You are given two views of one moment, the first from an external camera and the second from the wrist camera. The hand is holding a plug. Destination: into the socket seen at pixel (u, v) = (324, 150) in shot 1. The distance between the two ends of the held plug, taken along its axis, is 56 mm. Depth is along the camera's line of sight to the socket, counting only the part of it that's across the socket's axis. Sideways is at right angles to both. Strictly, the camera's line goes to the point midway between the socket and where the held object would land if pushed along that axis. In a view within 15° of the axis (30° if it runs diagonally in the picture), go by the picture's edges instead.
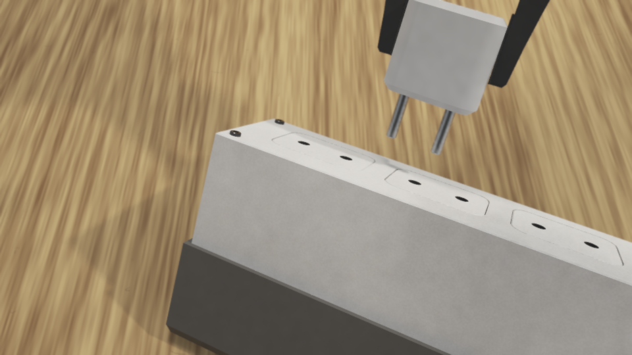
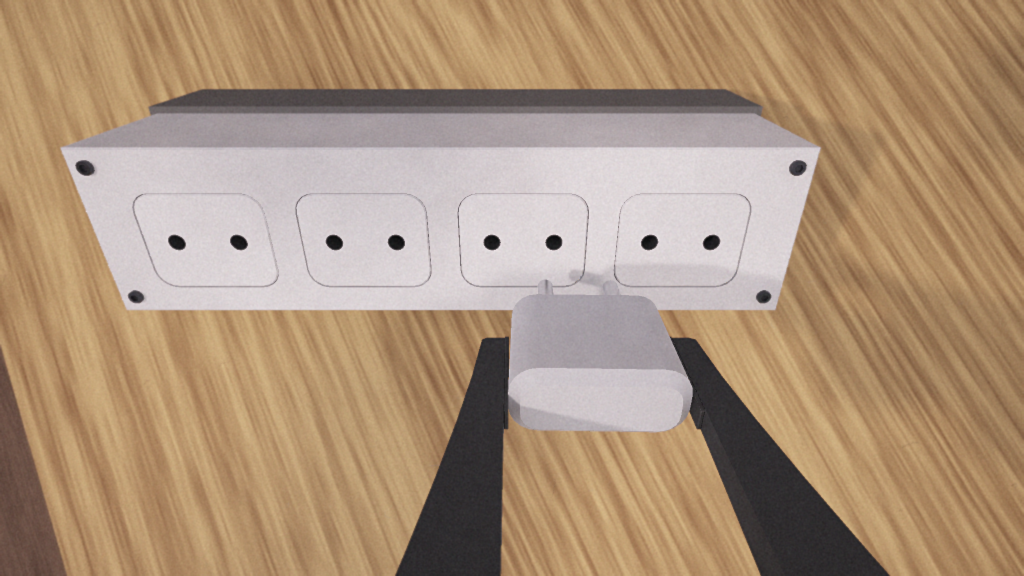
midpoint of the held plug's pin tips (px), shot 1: (412, 144)
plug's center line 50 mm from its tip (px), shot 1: (455, 21)
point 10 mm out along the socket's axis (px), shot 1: (331, 127)
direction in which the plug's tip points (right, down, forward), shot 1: [-0.26, 0.91, 0.33]
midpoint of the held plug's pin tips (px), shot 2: (577, 285)
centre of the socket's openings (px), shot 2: (680, 242)
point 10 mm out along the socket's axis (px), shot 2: (689, 256)
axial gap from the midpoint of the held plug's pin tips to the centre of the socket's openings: 12 mm
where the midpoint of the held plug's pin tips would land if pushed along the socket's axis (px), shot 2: (573, 267)
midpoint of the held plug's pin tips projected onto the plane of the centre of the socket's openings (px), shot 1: (403, 173)
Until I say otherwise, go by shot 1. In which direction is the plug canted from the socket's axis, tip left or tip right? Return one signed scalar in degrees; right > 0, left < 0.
-1
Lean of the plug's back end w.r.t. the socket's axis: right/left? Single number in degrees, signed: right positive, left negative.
+1
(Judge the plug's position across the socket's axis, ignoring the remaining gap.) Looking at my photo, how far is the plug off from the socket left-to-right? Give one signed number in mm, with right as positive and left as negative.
+33 mm
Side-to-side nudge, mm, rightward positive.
-33 mm
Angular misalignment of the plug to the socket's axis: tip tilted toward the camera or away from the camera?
away
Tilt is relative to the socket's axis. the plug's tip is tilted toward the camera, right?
no
